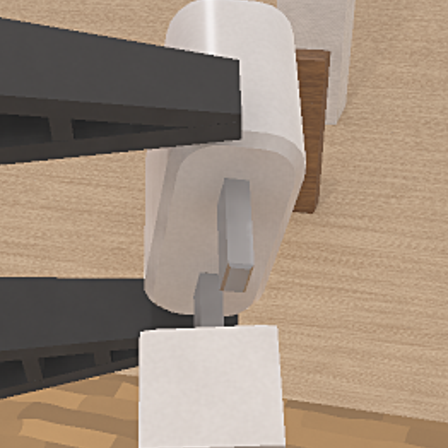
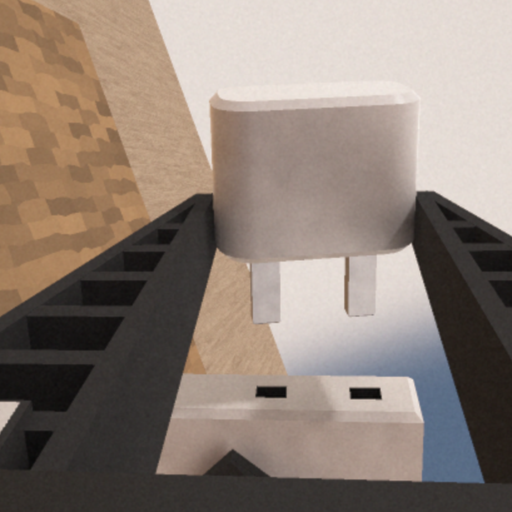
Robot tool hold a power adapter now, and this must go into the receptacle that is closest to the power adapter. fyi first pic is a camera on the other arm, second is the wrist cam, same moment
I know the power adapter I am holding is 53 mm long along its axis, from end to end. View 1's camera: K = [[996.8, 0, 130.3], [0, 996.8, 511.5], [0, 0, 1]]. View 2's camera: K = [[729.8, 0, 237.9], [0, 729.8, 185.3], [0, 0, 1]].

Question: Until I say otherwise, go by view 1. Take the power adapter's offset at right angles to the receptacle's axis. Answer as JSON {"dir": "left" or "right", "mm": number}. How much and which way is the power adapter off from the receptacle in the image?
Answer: {"dir": "right", "mm": 2.5}
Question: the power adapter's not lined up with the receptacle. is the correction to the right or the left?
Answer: to the left
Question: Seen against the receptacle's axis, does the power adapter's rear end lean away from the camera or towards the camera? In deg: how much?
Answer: towards, 1°
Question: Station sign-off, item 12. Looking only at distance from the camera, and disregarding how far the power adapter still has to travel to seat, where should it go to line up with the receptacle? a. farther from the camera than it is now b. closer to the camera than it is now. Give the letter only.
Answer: b
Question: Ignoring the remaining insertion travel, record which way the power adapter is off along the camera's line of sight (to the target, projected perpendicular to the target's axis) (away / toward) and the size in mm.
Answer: Away, 1.0 mm
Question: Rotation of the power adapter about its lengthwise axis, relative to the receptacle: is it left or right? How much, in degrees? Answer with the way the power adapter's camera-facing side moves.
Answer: right, 12°
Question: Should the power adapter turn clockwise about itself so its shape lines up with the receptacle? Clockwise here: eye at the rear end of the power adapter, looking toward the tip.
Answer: yes
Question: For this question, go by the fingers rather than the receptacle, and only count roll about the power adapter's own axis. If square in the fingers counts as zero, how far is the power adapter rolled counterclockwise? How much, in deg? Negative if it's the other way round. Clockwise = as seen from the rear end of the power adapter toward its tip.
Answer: 12
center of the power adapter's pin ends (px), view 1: (222, 326)
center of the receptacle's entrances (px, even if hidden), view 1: (209, 418)
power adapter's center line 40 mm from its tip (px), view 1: (216, 149)
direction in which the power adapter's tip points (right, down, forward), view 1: [-0.01, 0.88, -0.47]
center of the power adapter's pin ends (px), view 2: (312, 316)
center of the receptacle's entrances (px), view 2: (318, 392)
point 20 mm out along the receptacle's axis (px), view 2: (317, 315)
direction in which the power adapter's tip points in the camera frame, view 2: [0.03, 0.96, 0.29]
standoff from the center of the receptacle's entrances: 18.4 mm
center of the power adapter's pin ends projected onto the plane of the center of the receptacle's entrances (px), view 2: (313, 386)
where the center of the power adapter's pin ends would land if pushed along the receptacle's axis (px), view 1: (226, 421)
